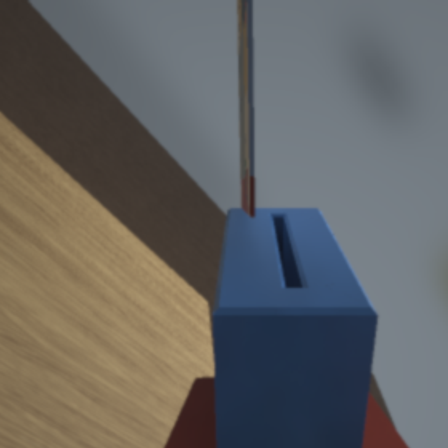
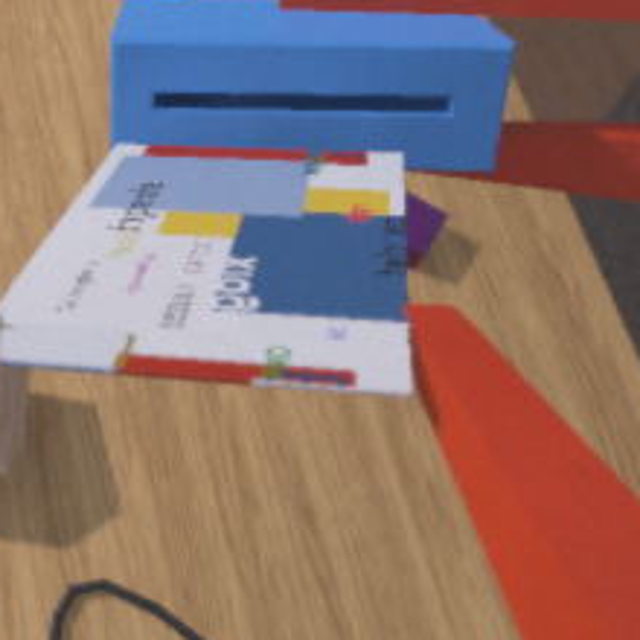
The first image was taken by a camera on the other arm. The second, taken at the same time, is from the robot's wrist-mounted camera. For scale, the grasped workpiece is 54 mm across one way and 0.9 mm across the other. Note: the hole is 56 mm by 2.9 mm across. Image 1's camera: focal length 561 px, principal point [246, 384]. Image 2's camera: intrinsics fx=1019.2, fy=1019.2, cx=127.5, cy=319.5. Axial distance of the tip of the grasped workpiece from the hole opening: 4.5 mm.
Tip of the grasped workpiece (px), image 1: [246, 212]
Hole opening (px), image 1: [284, 242]
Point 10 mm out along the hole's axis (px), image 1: [286, 192]
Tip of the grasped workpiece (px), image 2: [255, 150]
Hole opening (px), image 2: [301, 103]
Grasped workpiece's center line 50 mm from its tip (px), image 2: [217, 255]
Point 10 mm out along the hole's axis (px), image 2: [306, 117]
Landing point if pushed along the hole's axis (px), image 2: [254, 143]
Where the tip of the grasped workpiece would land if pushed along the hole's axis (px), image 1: [246, 233]
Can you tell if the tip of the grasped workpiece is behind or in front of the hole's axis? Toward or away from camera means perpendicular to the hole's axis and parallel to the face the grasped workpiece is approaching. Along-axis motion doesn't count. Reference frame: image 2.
Behind
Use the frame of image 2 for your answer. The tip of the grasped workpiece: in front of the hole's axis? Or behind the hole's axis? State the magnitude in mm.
Behind, 5.0 mm
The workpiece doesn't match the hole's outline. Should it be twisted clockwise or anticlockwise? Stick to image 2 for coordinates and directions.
clockwise
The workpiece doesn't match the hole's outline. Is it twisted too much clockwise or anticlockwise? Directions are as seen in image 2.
anticlockwise
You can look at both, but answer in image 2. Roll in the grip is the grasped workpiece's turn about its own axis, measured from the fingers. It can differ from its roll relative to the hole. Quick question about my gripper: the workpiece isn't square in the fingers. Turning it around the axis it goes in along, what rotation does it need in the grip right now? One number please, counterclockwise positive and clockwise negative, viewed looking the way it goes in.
-3°
